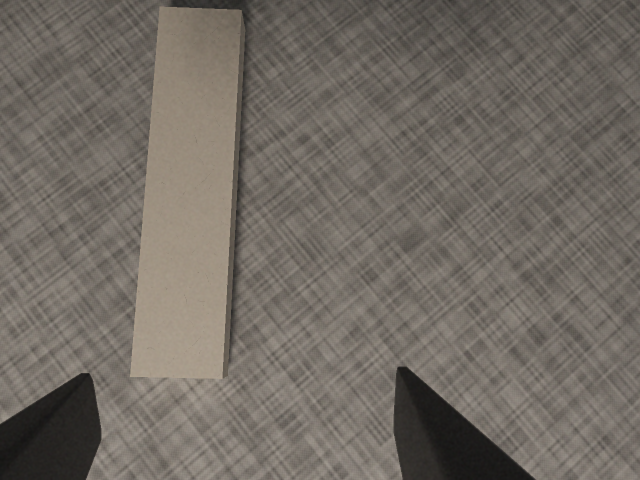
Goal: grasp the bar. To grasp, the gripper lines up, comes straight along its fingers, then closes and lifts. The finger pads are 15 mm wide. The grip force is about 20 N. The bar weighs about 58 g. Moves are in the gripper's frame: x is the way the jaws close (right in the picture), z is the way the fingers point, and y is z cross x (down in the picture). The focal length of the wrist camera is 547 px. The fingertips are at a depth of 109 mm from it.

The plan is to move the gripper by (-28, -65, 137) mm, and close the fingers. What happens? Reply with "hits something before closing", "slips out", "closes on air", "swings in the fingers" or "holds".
holds

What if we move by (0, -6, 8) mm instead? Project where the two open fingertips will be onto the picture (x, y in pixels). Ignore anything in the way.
(106, 356) and (389, 350)

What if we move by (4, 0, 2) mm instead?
(120, 399) and (412, 392)

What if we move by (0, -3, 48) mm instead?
(154, 287) and (367, 283)

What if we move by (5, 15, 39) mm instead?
(170, 361) and (385, 356)
